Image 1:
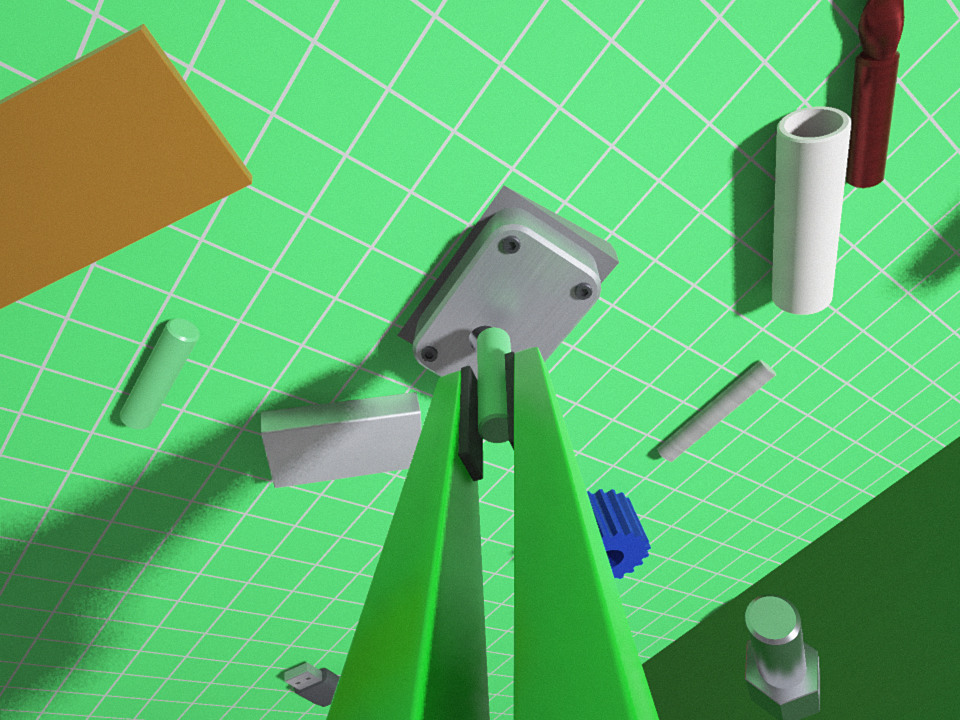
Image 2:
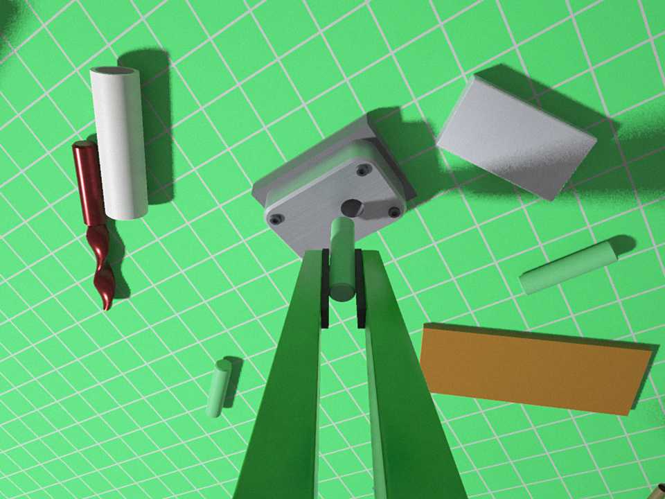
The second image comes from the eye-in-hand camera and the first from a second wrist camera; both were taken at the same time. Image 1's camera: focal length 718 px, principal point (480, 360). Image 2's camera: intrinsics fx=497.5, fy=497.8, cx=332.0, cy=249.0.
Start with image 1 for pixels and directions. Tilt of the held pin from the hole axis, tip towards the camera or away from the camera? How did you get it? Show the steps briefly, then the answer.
Tip at (493, 340)
30 mm back along its center line: (496, 411)
If it were straight, that would be at (491, 407)
The difference has a component of 3.9 px away from the camera
At about 3.57 px/mm, that's 3.9 / 3.57 = 1.1 mm
Its rear end leans asin(1.1 / 30) = 2° that way, so its tip points towards the camera
=> towards

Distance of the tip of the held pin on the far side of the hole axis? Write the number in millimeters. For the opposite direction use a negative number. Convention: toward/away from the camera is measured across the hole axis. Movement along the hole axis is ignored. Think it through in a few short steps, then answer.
Image 1: tip at (493, 340), hole at (485, 339)
Image 2: tip at (343, 224), hole at (352, 208)
Let g be the gap along the axis, d the offset away from image 1's camera, and s the offset to the right in image 1
s ≈ 2.2 mm
In image 1 it looks 0.0 mm out along the axis: 0.51 g + 0.86 d - 0.01 s = 0.0
In image 2 it looks 5.9 mm out along the axis: 0.61 g - 0.71 d - 0.36 s = 5.9
Solving: g = 6.5 mm, d = -3.8 mm
=> -3.8

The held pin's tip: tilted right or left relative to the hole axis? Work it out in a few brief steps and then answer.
Tip at (493, 340)
30 mm back along its center line: (496, 411)
If it were straight, that would be at (491, 407)
The difference has a component of 5.9 px right
At about 4.41 px/mm, that's 5.9 / 4.41 = 1.3 mm
Its rear end leans asin(1.3 / 30) = 2° that way, so its tip points left
=> left

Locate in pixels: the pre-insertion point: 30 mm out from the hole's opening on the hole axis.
(481, 404)

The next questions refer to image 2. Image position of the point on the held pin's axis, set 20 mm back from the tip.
(342, 259)

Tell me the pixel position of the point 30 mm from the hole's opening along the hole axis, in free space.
(354, 263)

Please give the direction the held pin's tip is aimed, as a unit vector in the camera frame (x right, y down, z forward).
[0.03, -0.63, 0.78]

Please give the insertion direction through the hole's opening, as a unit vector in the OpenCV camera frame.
[0.00, -0.67, 0.74]

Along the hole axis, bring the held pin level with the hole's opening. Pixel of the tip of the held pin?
(342, 214)

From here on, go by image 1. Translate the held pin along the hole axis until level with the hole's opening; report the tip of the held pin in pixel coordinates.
(493, 327)

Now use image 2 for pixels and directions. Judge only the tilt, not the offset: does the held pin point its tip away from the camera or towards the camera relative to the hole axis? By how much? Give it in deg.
3° away

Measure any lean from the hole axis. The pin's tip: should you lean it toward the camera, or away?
toward
